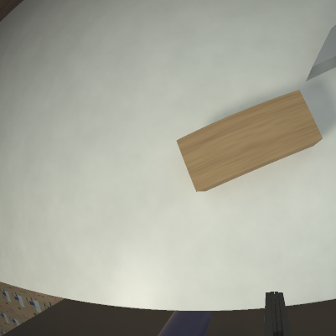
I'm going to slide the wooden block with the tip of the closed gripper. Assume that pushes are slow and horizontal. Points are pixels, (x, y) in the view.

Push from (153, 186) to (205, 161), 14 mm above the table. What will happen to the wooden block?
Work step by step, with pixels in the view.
In the view, it goes mostly right.
The center of mass is at (249, 141).
The push's line passes through the center of mass.
Pushing right, through the center of mass, slides it with almost no turn.
Answer: It slides along with almost no turn.
